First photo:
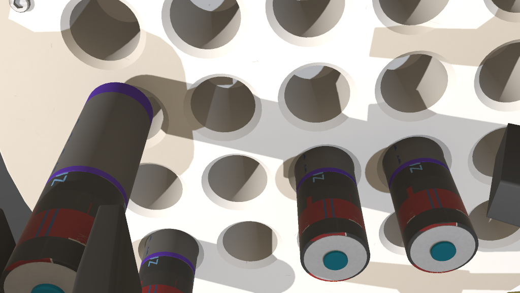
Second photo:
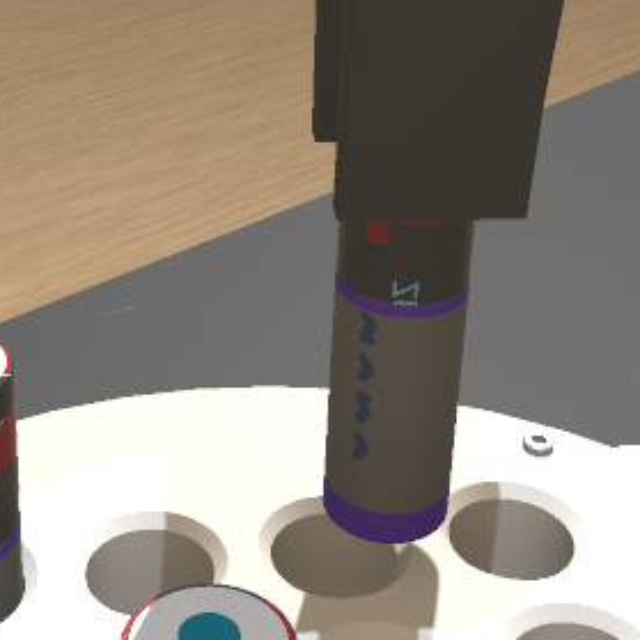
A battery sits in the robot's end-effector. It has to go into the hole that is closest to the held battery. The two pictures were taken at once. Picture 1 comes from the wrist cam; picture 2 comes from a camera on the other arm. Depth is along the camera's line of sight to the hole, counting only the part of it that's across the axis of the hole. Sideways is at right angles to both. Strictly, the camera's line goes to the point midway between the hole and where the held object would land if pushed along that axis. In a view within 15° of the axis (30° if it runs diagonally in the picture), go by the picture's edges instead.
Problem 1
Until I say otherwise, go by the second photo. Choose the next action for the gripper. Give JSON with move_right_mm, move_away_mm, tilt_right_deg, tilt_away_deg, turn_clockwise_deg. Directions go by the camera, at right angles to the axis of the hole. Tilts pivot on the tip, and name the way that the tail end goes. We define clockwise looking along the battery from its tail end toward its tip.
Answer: {"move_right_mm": -6.9, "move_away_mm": -1.5, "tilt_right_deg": 0, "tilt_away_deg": 0, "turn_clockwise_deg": 0}

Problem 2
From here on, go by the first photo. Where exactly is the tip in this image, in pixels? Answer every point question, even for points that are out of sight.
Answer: (120, 110)

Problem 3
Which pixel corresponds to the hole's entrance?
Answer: (130, 118)

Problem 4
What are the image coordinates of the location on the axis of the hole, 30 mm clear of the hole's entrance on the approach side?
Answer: (106, 182)

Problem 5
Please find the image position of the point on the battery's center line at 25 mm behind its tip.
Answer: (99, 164)

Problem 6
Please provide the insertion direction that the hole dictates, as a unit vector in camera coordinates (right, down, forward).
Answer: [0.01, -0.57, 0.82]

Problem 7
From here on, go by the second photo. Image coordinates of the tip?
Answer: (384, 504)

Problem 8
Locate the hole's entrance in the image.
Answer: (334, 544)

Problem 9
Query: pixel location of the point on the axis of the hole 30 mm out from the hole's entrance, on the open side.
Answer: (344, 373)

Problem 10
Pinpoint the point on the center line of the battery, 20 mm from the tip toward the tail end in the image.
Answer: (393, 390)

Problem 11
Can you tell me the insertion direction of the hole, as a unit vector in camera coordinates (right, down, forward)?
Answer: [-0.02, 0.92, 0.39]

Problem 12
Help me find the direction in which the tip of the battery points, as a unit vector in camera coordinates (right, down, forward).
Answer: [-0.02, 0.92, 0.40]

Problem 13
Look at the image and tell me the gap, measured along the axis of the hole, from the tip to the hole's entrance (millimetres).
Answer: 7.0

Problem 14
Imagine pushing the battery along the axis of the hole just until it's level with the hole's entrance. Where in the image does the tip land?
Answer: (381, 542)

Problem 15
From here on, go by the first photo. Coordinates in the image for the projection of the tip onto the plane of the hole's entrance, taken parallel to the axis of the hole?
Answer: (125, 97)

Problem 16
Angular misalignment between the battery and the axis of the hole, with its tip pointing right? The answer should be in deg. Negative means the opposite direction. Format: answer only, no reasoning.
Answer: 0

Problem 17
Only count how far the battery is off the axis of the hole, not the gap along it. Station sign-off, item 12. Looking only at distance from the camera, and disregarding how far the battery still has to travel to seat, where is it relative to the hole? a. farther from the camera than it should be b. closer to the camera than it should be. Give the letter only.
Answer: b
